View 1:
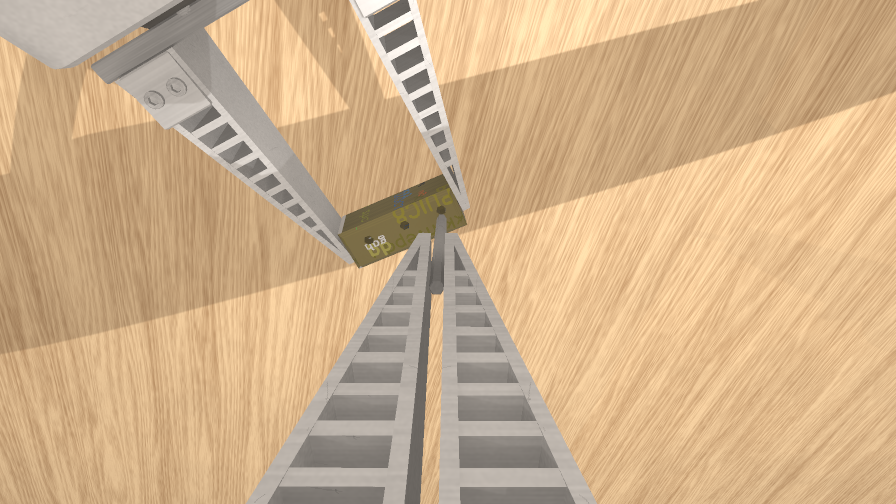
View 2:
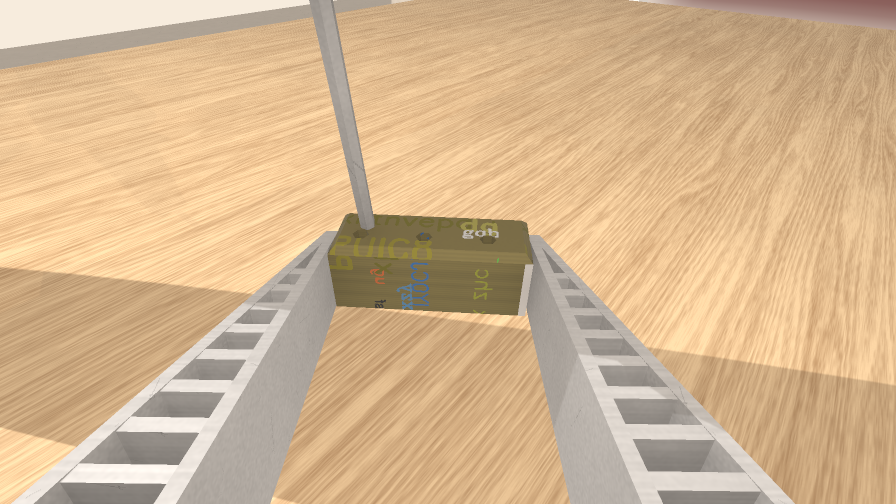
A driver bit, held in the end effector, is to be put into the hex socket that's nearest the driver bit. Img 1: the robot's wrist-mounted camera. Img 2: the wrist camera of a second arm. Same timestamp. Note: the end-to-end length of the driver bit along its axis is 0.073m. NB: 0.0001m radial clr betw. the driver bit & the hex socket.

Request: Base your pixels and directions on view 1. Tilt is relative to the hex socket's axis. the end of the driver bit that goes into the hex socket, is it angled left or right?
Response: right
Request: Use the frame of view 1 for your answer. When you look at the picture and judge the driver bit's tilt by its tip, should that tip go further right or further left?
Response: The tip should go further left.
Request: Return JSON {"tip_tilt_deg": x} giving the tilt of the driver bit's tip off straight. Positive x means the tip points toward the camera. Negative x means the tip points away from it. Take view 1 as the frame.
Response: {"tip_tilt_deg": -14}
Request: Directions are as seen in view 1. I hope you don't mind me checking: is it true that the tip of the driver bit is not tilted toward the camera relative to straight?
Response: Yes
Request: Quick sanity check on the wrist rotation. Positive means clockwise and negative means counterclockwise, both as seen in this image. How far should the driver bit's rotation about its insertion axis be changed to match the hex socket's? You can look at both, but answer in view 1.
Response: -23°
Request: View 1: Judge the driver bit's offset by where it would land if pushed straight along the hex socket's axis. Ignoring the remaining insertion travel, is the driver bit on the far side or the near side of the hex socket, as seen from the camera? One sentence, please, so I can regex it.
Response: It is on the far side.
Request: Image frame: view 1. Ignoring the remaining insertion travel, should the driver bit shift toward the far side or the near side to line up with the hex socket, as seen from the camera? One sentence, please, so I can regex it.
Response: It should shift toward the near side.
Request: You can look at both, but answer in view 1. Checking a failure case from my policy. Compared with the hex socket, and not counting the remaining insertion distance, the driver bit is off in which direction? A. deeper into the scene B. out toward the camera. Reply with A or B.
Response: A
